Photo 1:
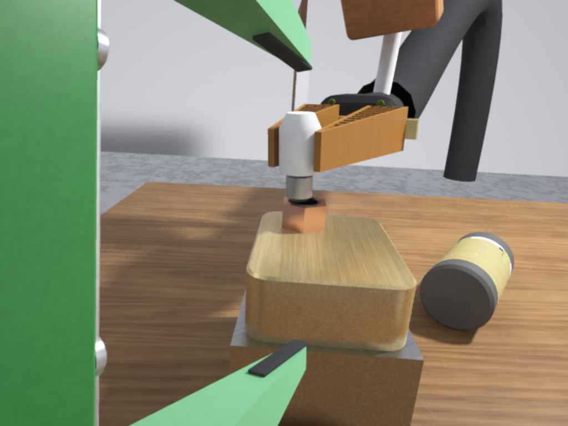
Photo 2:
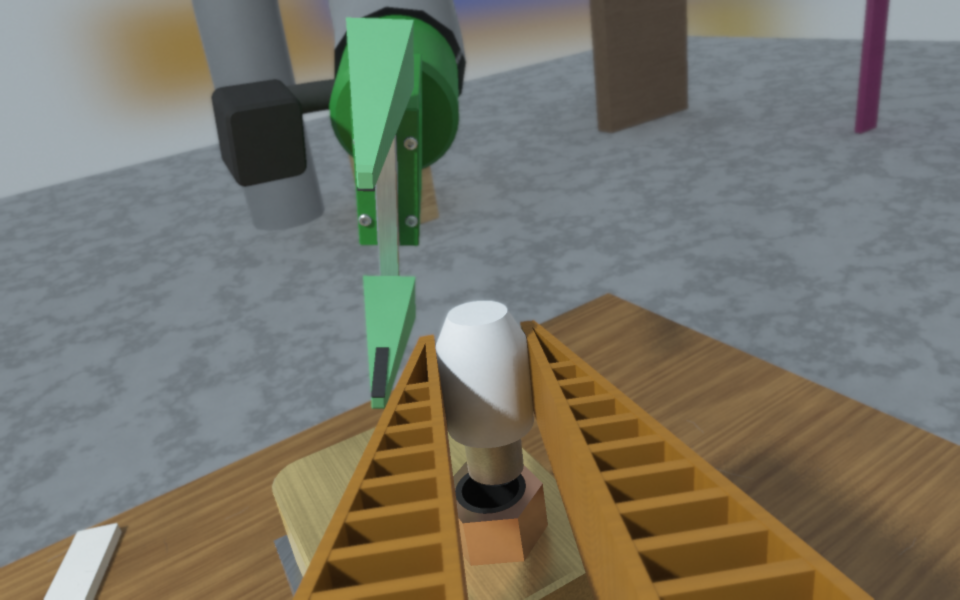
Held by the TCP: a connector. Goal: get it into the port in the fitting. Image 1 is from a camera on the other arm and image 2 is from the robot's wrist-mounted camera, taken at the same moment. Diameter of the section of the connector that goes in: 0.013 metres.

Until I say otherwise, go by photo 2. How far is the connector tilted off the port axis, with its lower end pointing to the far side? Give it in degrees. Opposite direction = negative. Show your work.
If it were straight, the connector would be seen about 50° from end-on
It's seen about 54° from end-on
Its upper end leans 54 - 50 = 4° to the far side, so its lower end points to the near side
=> -4
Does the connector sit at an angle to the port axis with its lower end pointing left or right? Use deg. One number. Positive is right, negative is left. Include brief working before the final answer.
Lower end at [496, 474]
30 mm back along its center line: [482, 359]
If it were straight, that would be at [479, 364]
The difference has a component of 4.6 px right
At about 4.64 px/mm, that's 4.6 / 4.64 = 1.0 mm
Its upper end leans asin(1.0 / 30) = 2° that way, so its lower end points left
=> -2
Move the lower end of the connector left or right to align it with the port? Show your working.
Lower end at [496, 474], port at [490, 488]
Gap along the axis ≈ 1.4 mm
Pushed straight in, it lands at [497, 478]
Its miss has a component of 8.6 px right
Scale that way ≈ 4.32 px/mm
Offset = 8.6 / 4.32 = 2.0 mm
=> left
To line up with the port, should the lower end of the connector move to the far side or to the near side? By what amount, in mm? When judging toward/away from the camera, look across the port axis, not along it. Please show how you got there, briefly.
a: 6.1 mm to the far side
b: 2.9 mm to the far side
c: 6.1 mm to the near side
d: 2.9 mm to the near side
Photo 2: lower end at [496, 474], port at [490, 488]
Photo 1: lower end at [298, 199], port at [304, 201]
Let g be the gap along the axis, d the offset away from photo 2's camera, and s the offset to the right in photo 2
s ≈ 2.0 mm
In photo 2 it looks 2.9 mm out along the axis: 0.76 g + 0.65 d = 2.9
In photo 1 it looks 0.8 mm out along the axis: 0.96 g - 0.25 d + 0.1 s = 0.8
Solving: g = 1.4 mm, d = 2.9 mm
=> d
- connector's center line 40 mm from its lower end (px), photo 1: [300, 115]
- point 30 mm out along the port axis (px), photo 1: [309, 140]
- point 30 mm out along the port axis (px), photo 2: [471, 378]
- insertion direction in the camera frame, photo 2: [0.14, 0.89, 0.43]
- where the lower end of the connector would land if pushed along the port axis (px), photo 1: [298, 201]
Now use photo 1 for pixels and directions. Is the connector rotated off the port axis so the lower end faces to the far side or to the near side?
far side
